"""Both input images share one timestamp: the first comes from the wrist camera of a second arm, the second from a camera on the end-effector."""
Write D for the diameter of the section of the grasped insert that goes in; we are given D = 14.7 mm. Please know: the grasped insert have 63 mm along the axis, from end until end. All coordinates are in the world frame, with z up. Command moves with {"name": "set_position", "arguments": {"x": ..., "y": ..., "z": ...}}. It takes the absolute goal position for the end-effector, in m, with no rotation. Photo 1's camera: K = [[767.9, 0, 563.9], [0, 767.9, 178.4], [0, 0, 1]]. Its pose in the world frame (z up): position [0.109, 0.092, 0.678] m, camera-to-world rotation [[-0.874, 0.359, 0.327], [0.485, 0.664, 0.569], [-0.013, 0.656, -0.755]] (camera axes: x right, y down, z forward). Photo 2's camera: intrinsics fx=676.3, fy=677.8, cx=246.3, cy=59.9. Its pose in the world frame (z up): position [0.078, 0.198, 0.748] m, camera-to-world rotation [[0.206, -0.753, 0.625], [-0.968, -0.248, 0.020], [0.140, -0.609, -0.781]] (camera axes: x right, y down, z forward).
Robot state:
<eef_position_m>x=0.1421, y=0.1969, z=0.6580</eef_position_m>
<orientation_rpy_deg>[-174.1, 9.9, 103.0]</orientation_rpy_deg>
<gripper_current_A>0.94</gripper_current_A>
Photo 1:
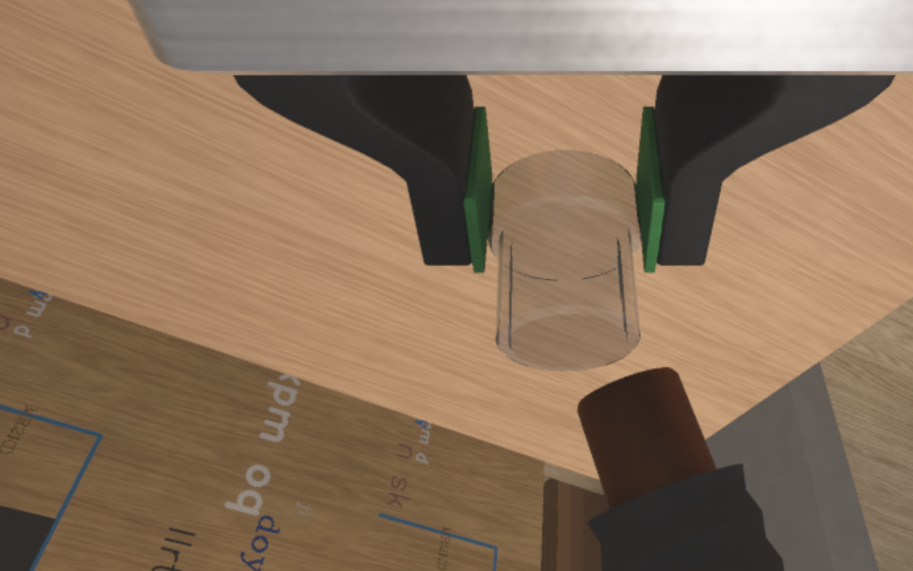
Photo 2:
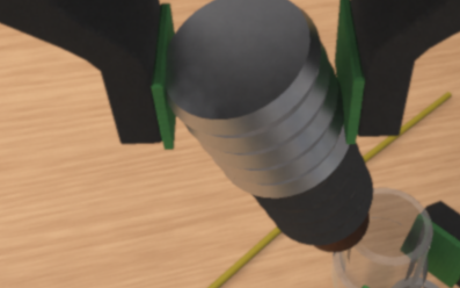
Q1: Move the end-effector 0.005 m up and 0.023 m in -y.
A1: {"name": "set_position", "arguments": {"x": 0.1421, "y": 0.1739, "z": 0.6630}}
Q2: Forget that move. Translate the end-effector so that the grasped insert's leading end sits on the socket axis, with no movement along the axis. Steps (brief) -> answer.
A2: Now at x=0.1421, y=0.1969, z=0.6580
Move by x=0.0029, y=-0.0110, z=0.0019
x: 0.1421 + 0.0029 = 0.1450
y: 0.1969 - 0.0110 = 0.1859
z: 0.6580 + 0.0019 = 0.6599
Answer: {"name": "set_position", "arguments": {"x": 0.1450, "y": 0.1859, "z": 0.6599}}
